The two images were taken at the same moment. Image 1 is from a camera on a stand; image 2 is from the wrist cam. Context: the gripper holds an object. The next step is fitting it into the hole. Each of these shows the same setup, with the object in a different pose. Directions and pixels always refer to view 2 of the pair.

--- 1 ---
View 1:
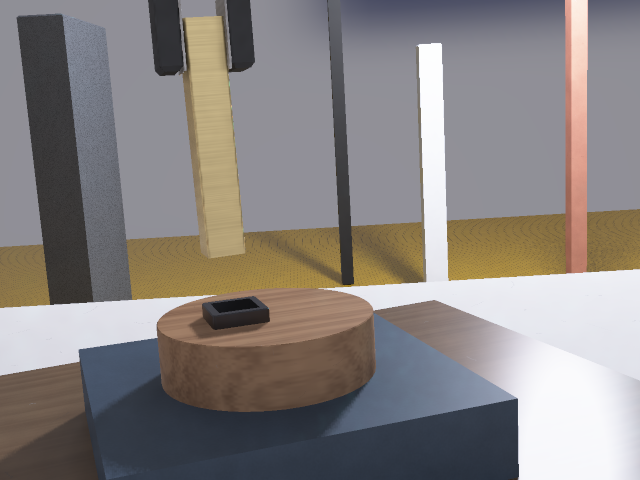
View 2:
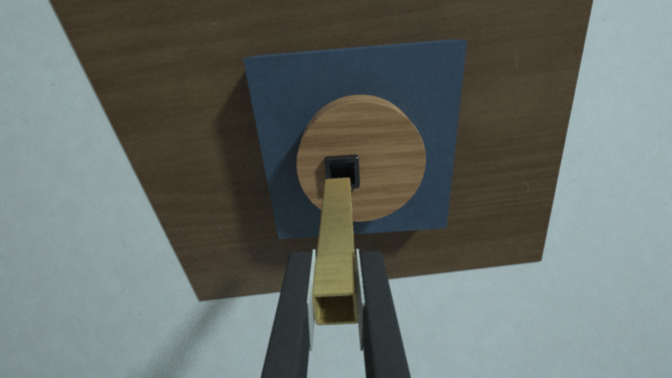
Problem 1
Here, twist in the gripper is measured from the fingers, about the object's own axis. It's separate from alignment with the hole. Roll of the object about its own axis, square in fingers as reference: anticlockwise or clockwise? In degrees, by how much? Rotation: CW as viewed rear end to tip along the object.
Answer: anticlockwise, 4 degrees
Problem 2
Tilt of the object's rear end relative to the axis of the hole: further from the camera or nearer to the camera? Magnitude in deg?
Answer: 0 degrees
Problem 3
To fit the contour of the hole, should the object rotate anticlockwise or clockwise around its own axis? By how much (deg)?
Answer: 0 degrees
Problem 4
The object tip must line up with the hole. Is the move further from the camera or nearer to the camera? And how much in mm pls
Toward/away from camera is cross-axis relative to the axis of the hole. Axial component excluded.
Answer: 0 mm
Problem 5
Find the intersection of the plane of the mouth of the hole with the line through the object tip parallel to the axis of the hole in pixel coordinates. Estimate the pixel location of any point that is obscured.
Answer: (337, 174)
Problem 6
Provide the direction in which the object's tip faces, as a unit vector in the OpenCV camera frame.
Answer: [0.02, -0.46, 0.89]

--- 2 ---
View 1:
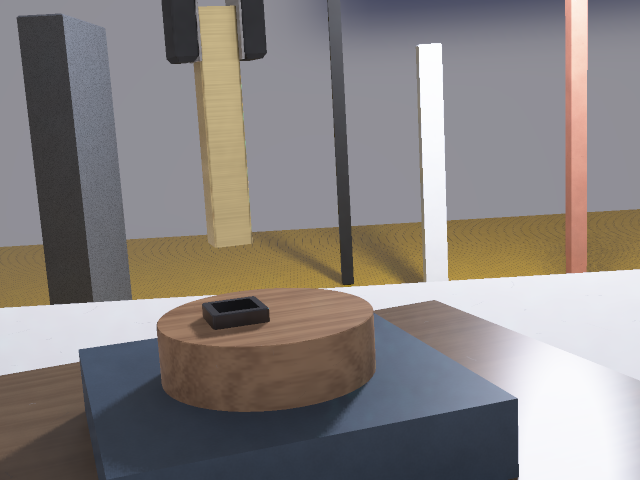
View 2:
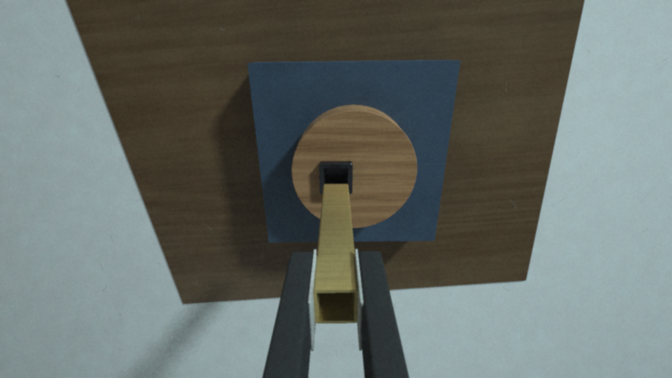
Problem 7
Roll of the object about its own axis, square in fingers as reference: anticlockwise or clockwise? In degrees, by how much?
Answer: 0 degrees
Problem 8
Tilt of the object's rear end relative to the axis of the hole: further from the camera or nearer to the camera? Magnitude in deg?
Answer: 0 degrees
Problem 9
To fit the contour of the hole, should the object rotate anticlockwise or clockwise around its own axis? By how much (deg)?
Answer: 0 degrees
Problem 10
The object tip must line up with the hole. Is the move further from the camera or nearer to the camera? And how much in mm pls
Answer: 0 mm
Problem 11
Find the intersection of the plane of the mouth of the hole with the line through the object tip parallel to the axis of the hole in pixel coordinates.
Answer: (335, 179)
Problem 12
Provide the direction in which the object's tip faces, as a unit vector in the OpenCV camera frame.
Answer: [0.00, -0.41, 0.91]

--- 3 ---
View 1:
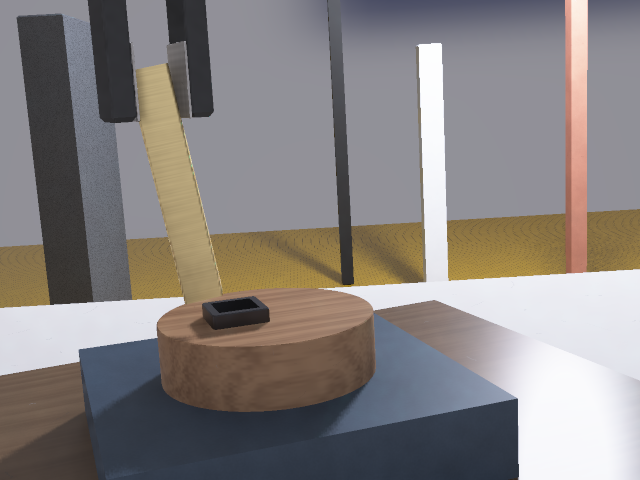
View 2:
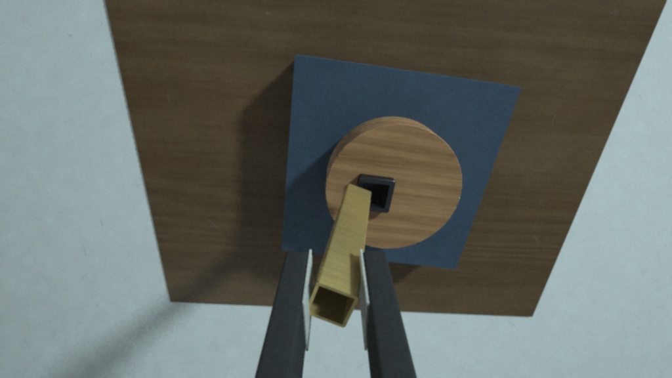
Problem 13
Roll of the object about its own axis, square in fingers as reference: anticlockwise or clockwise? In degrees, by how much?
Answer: clockwise, 19 degrees
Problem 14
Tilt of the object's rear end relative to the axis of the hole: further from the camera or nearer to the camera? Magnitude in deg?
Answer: nearer, 3 degrees
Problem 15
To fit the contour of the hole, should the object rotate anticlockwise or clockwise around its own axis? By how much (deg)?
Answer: anticlockwise, 11 degrees
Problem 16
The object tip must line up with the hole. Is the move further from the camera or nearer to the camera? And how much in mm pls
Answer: further, 4 mm
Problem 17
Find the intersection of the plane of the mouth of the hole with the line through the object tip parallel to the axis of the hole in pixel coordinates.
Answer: (355, 193)
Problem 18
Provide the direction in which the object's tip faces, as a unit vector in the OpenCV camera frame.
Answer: [0.15, -0.38, 0.91]

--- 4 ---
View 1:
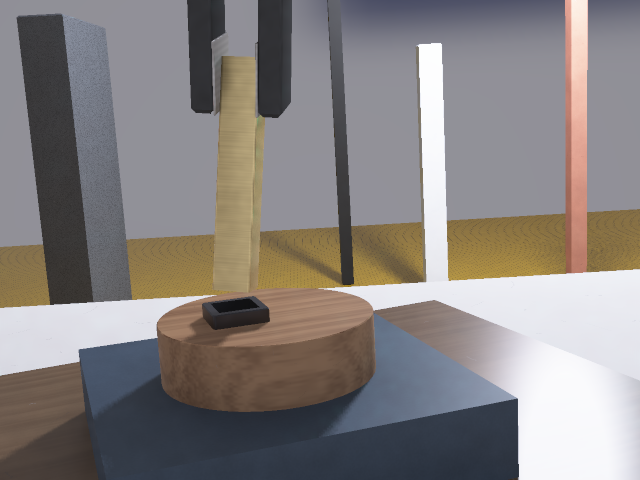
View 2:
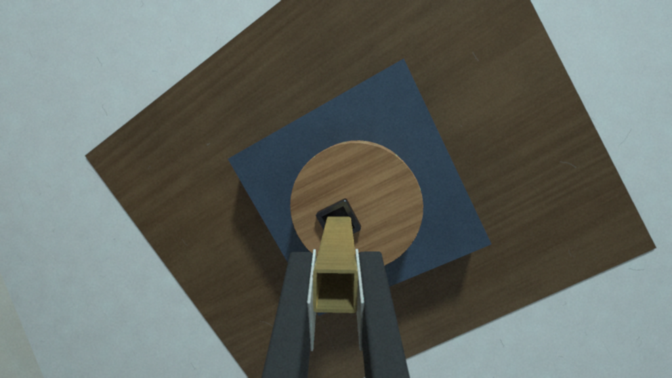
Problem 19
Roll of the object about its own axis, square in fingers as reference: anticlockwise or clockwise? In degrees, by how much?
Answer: clockwise, 1 degree
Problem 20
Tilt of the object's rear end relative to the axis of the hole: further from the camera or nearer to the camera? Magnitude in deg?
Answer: nearer, 7 degrees
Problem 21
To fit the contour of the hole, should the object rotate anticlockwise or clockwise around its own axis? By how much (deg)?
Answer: anticlockwise, 28 degrees
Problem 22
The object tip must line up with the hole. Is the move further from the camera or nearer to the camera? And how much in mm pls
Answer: nearer, 1 mm
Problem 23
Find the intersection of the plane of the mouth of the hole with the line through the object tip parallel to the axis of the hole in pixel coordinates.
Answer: (340, 224)
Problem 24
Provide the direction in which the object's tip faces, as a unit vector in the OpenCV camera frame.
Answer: [0.02, -0.10, 0.99]

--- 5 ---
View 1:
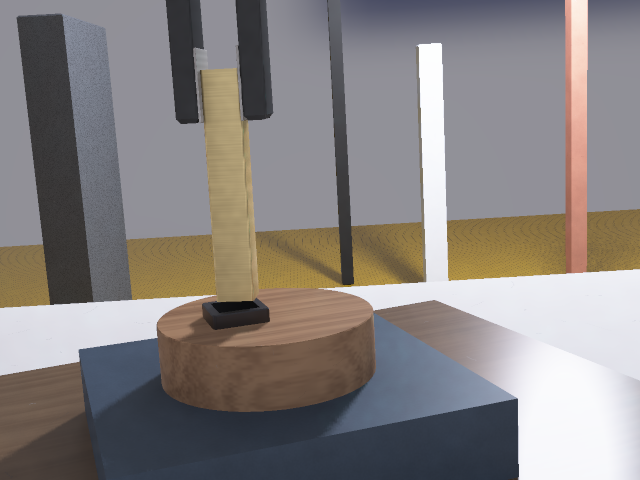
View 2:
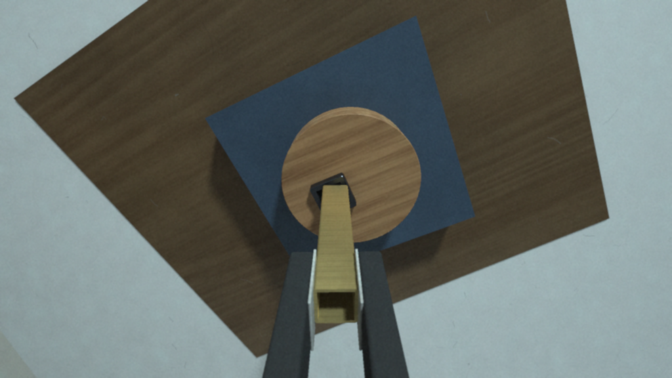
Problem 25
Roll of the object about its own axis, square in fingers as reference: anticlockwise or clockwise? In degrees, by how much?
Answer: 0 degrees
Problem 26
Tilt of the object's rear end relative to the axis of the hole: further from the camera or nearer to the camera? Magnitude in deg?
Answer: nearer, 1 degree
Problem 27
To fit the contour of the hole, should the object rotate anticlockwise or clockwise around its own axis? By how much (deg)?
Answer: anticlockwise, 23 degrees
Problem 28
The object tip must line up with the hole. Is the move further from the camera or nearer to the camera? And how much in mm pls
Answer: further, 2 mm
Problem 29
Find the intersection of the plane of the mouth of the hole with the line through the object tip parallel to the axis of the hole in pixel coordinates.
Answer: (335, 194)
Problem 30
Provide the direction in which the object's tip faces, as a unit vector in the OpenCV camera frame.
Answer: [0.00, -0.39, 0.92]
